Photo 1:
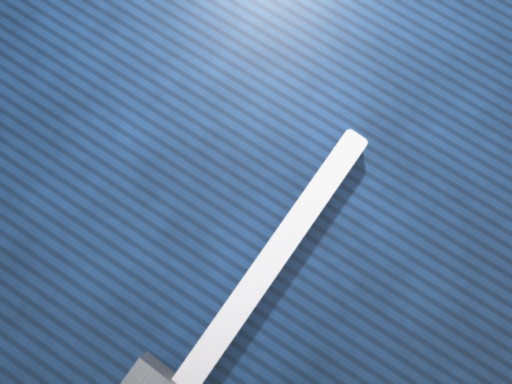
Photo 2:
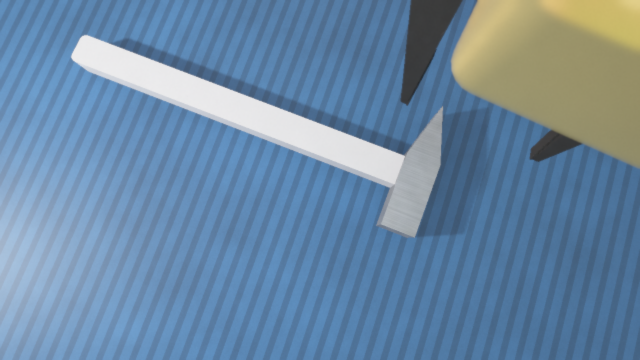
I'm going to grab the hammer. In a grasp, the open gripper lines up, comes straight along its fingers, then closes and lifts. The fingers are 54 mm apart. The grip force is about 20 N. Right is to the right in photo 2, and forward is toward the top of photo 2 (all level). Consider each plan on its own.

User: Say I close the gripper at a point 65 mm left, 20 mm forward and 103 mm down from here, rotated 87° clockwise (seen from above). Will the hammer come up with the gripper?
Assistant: Yes

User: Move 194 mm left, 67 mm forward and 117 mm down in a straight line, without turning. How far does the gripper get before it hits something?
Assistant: About 184 mm
